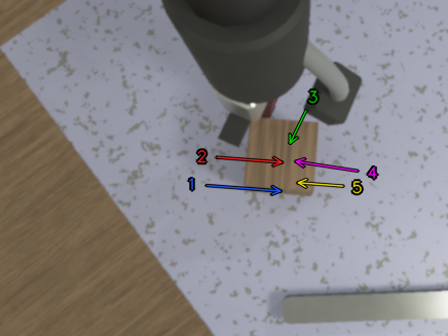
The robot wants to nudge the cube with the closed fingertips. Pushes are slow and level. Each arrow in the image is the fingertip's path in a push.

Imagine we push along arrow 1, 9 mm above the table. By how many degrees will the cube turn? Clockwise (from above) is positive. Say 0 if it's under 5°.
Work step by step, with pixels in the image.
The push goes from (206, 185) to (280, 191).
In the image, it goes mostly right.
The center of mass is at (283, 159).
The push's line passes below the center of mass.
Pushing right, below the center of mass, turns it counterclockwise.
Answer: -42
